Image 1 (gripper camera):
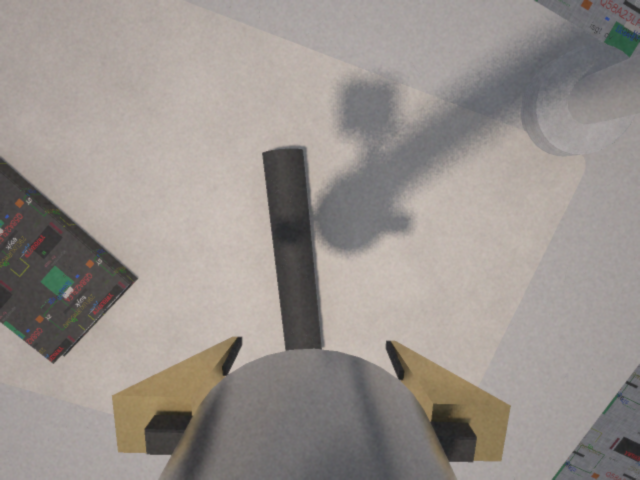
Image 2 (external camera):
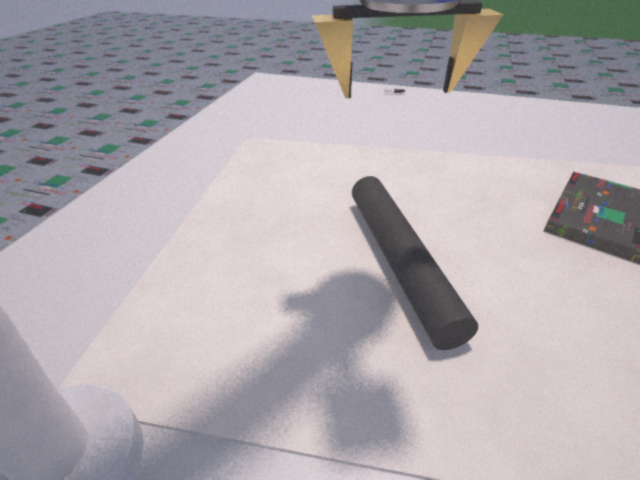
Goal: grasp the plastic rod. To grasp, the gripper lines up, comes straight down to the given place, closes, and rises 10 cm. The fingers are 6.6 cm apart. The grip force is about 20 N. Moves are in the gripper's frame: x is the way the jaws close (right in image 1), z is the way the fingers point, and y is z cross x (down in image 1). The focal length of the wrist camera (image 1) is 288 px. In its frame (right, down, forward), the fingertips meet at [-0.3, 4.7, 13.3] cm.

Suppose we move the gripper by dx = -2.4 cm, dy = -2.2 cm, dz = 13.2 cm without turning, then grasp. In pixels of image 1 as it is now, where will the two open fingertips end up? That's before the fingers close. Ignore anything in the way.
[253, 240] and [326, 242]

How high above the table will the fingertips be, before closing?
2.9 cm

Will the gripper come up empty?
Yes

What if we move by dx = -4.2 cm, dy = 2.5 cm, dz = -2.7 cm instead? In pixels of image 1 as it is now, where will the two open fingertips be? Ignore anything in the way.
[114, 433] and [286, 438]

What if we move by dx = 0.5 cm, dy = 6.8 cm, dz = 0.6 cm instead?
[257, 453] and [383, 456]

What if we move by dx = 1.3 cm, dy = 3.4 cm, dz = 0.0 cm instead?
[270, 405] and [406, 408]
